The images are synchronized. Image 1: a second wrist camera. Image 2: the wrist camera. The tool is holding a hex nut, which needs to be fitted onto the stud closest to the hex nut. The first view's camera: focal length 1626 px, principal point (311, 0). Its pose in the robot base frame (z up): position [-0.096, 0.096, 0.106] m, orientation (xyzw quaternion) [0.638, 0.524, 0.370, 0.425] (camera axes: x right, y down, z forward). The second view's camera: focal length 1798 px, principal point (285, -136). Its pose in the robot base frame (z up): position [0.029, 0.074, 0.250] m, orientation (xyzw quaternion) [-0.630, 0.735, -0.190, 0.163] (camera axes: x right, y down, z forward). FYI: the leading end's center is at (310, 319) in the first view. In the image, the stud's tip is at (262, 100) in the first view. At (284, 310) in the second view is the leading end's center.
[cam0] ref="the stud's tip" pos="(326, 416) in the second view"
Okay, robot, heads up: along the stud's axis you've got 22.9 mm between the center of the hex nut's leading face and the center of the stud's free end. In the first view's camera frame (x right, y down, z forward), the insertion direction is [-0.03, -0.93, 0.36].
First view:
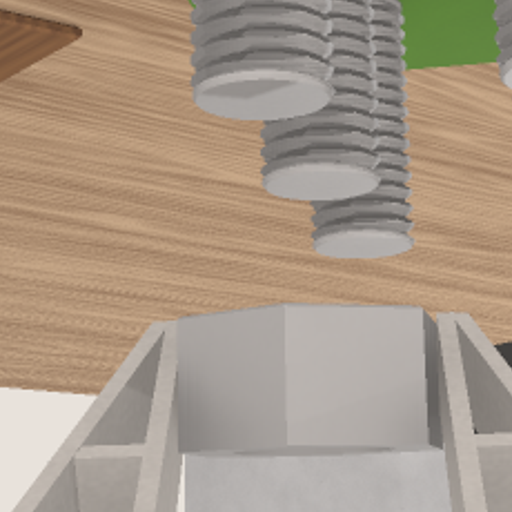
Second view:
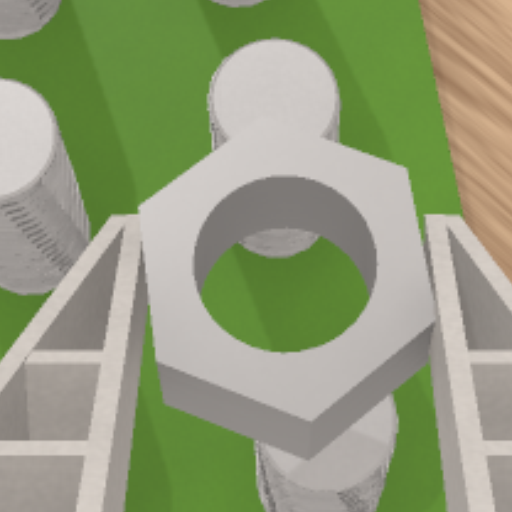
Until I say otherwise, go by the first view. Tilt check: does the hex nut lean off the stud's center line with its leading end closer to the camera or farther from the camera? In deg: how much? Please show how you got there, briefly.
Leading end at (310, 319)
10 mm back along its center line: (312, 415)
If it were straight, that would be at (313, 415)
The difference has a component of 0.8 px farther from the camera
At about 1.22 px/mm, that's 0.8 / 1.22 = 0.7 mm
Its rear end leans asin(0.7 / 10) = 4° that way, so its leading end points closer to the camera
=> 4° closer
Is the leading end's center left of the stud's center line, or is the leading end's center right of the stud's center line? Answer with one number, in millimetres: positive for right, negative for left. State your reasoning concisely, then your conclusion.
Leading end at (310, 319), stud at (262, 100)
Gap along the axis ≈ 22.9 mm
Pushed straight on, it lands at (305, 114)
Its miss has a component of 42.0 px right
Scale that way ≈ 9.06 px/mm
Offset = 42.0 / 9.06 = 4.6 mm
=> +4.6
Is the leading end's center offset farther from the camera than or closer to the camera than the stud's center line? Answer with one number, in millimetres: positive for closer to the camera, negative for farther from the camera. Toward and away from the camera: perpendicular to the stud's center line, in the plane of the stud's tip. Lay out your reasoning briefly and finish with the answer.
Leading end at (310, 319), stud at (262, 100)
Gap along the axis ≈ 22.9 mm
Pushed straight on, it lands at (305, 114)
Its miss has a component of 14.6 px farther from the camera
Scale that way ≈ 2.75 px/mm
Offset = 14.6 / 2.75 = 5.3 mm
=> -5.3
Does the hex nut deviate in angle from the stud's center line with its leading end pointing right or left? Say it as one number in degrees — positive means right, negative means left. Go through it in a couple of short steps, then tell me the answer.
Leading end at (310, 319)
10 mm back along its center line: (312, 415)
If it were straight, that would be at (313, 415)
The difference has a component of 0.1 px left
At about 9.55 px/mm, that's 0.1 / 9.55 = 0.0 mm
Its rear end leans asin(0.0 / 10) = 0° that way
=> 0
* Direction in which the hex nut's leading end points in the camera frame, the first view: [-0.02, -0.95, 0.31]
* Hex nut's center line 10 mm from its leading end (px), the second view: (285, 275)
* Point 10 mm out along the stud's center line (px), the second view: (327, 396)
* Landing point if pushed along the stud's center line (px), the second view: (284, 366)
